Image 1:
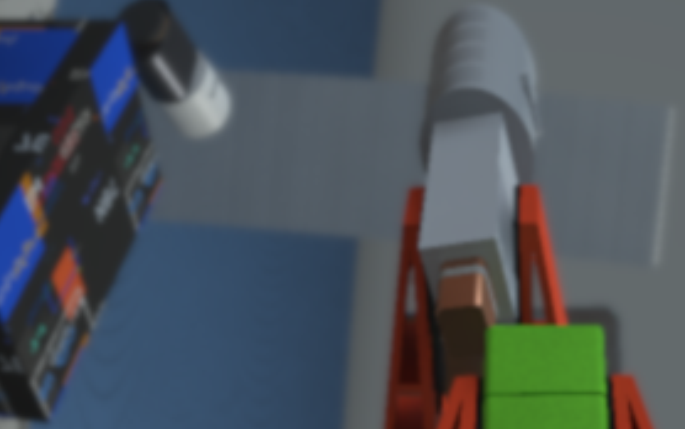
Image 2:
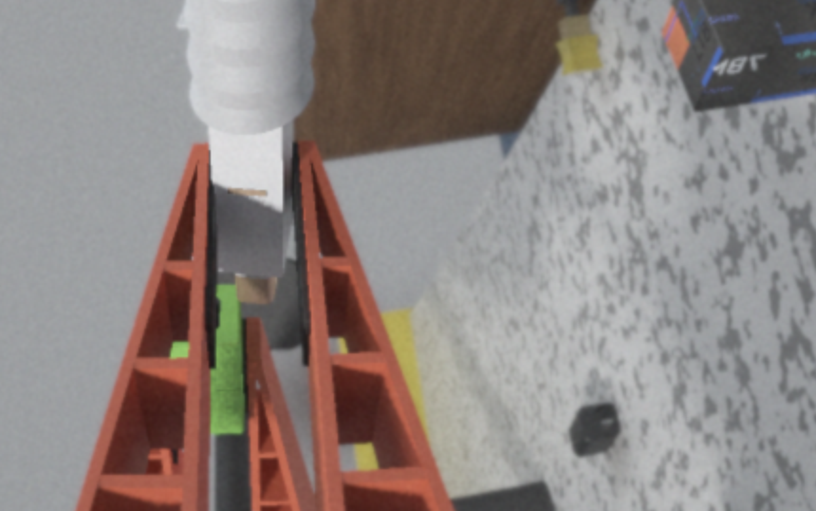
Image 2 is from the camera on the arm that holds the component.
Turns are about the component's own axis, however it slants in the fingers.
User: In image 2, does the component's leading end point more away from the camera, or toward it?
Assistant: away

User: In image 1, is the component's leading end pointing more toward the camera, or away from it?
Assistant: toward

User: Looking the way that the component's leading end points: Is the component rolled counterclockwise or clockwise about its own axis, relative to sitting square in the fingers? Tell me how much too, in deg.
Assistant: 9° clockwise
